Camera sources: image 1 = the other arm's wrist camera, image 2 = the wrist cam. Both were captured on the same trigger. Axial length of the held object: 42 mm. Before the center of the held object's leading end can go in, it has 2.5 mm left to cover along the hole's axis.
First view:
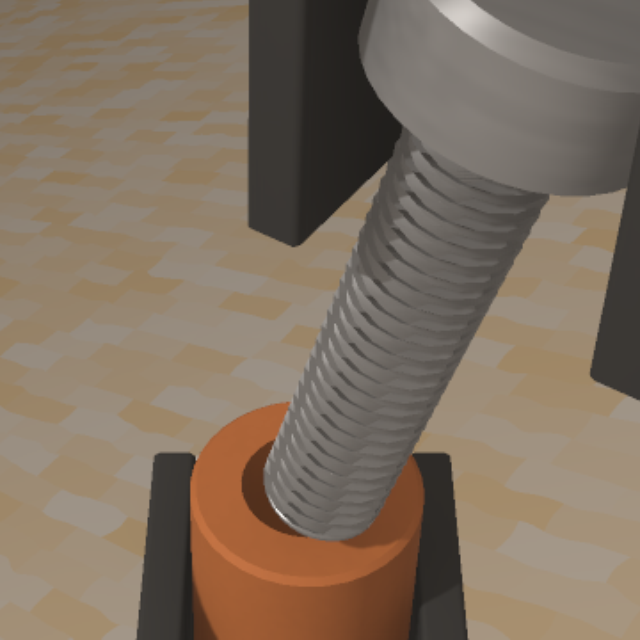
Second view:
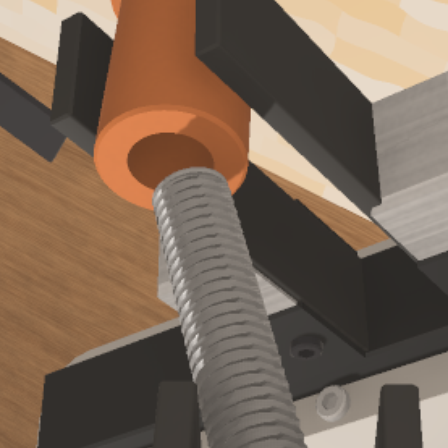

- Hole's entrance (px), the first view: (307, 483)
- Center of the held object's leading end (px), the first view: (322, 487)
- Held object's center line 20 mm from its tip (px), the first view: (416, 288)
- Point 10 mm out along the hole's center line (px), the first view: (311, 373)
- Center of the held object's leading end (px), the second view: (190, 193)
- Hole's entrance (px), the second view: (170, 163)
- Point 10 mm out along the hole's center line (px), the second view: (161, 240)
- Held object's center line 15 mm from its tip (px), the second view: (221, 311)
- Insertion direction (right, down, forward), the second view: [0.01, -0.68, 0.73]
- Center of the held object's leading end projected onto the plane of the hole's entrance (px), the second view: (192, 175)
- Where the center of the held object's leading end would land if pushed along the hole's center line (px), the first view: (321, 513)
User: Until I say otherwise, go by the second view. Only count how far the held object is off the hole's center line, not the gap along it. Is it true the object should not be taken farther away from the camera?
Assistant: Yes
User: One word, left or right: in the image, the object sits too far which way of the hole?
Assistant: right
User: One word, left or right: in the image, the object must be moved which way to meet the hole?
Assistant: left
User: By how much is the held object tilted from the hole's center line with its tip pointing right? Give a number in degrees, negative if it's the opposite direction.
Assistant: -15
